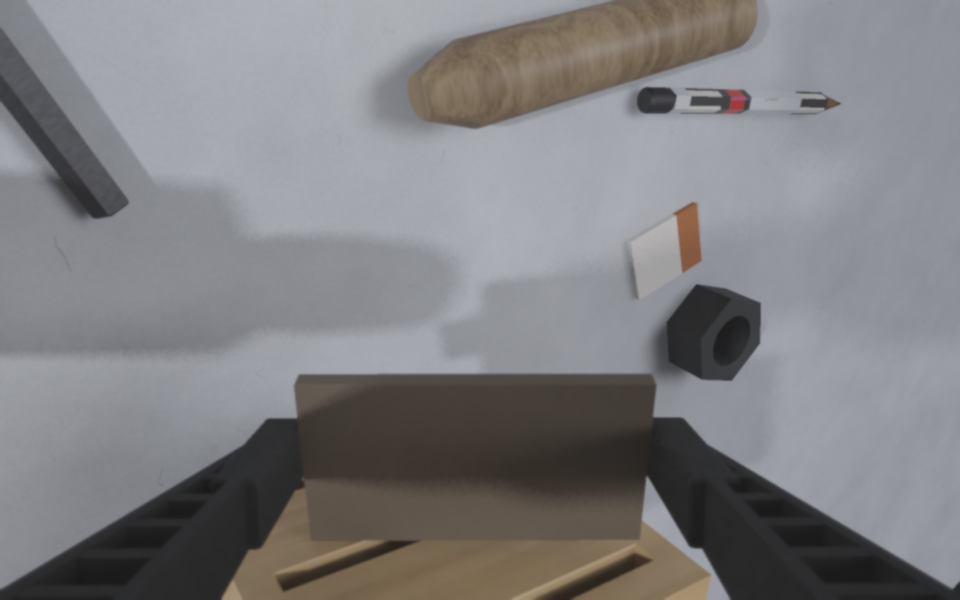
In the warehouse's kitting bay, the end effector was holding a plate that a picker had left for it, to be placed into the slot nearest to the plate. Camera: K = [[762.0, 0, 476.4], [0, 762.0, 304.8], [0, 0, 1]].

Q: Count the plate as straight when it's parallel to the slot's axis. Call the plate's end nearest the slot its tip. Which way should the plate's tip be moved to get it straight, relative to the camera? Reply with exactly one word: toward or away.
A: toward
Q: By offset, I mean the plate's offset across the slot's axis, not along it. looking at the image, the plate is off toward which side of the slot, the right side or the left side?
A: the right side
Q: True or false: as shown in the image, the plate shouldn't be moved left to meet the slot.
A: False
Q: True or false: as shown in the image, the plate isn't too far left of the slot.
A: True
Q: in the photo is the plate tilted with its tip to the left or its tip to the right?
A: right
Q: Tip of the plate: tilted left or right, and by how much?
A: Right by 3°
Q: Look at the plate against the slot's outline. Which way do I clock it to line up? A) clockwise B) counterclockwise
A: B
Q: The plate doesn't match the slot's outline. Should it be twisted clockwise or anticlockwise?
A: anticlockwise
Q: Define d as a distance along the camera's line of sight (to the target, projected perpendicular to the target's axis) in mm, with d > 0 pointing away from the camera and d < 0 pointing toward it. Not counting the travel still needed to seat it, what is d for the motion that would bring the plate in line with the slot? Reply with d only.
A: 4.3
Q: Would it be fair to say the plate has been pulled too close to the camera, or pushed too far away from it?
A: pulled
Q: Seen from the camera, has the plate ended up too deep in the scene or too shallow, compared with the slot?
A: Too shallow
